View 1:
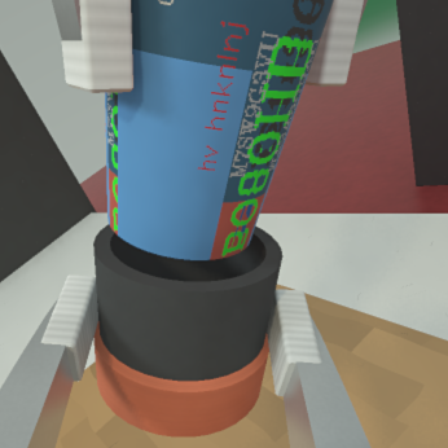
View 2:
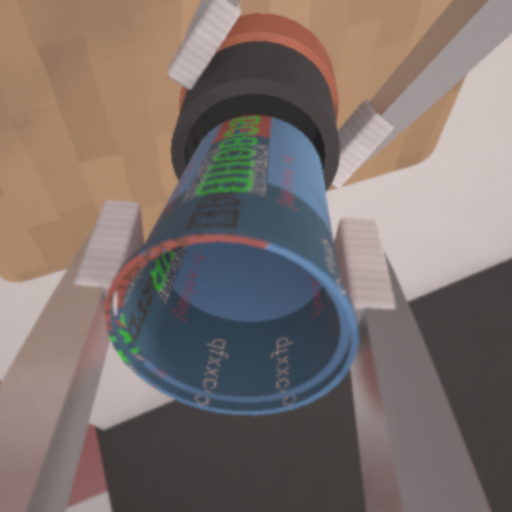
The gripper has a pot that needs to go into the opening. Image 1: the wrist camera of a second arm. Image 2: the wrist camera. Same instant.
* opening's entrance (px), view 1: x=188, y=242
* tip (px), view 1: x=180, y=223
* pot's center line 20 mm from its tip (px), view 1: x=195, y=126
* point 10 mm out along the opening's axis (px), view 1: x=191, y=198
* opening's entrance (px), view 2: x=254, y=159
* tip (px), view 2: x=255, y=177
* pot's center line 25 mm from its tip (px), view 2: x=245, y=238
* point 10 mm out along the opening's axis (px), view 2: x=252, y=183
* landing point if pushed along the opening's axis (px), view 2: x=256, y=168
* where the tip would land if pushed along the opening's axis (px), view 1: x=179, y=239
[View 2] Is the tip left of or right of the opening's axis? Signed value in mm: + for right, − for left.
1
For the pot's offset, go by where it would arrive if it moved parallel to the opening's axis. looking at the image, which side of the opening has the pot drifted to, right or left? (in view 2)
right
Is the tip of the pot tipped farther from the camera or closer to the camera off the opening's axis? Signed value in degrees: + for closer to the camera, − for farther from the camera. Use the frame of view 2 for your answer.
-5
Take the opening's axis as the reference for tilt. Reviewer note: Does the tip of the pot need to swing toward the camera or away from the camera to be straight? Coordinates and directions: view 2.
The tip needs to swing 5° toward the camera.
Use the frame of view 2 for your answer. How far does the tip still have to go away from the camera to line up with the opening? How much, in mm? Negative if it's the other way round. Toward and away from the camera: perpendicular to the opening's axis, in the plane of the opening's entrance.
-3
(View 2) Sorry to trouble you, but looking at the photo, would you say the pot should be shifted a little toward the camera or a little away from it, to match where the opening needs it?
toward
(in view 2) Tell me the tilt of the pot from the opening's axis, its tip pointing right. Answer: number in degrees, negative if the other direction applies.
3
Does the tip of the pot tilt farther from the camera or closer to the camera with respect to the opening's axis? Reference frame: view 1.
farther
